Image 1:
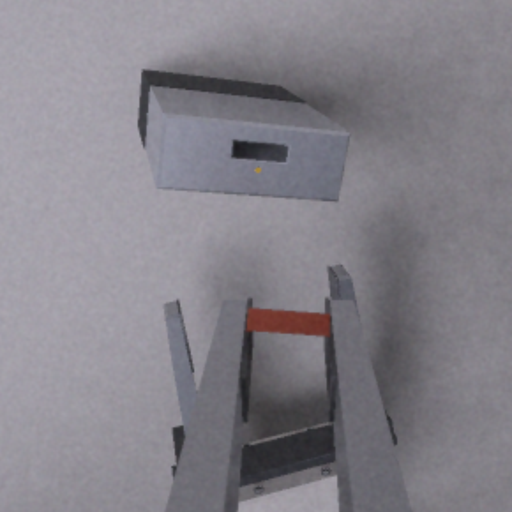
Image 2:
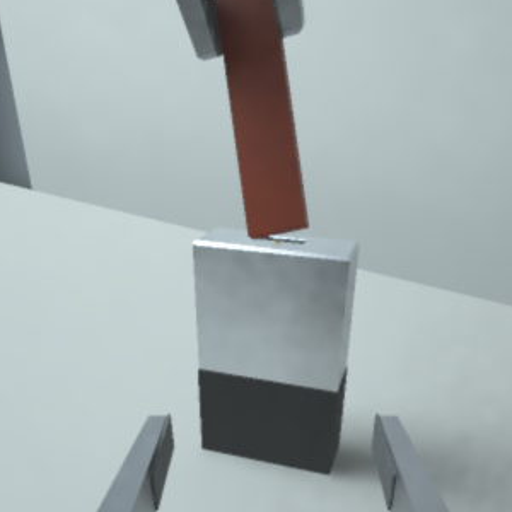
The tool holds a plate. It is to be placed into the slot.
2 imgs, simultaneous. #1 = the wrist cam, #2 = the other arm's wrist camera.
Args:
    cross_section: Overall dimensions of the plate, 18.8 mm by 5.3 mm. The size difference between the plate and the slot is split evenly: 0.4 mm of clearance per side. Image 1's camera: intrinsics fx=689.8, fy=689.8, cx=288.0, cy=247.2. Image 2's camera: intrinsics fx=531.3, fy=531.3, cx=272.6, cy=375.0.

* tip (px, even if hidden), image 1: (288, 320)
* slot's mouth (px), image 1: (260, 152)
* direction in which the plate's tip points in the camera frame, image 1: [0.00, 0.10, 0.99]
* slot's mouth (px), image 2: (281, 239)
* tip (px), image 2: (278, 232)
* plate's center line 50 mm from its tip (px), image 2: (256, 76)
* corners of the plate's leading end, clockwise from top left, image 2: (248, 237), (305, 224), (309, 228), (253, 240)
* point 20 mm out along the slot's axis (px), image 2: (283, 190)
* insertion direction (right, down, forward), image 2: [-0.02, 0.87, 0.49]
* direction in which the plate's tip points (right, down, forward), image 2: [0.14, 0.99, 0.00]
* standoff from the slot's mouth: 18 mm
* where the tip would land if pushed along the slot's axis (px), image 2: (277, 285)
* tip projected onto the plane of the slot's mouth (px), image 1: (276, 299)
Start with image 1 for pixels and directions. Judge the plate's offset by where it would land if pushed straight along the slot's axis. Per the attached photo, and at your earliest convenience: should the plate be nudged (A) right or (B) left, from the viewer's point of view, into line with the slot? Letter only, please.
B
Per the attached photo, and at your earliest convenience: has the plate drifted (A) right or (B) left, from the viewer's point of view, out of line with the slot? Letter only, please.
A
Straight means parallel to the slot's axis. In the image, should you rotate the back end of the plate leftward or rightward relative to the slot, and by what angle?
Rightward, 12.8°
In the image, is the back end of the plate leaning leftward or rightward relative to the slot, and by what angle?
Leftward, 12.8°
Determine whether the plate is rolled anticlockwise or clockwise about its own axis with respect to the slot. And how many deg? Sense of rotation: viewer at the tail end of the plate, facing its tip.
anticlockwise, 1.0°
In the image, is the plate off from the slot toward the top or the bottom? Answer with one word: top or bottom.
bottom
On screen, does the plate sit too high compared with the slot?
No
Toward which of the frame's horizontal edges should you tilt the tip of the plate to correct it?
Toward the top edge
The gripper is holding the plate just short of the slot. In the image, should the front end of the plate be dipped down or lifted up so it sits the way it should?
up
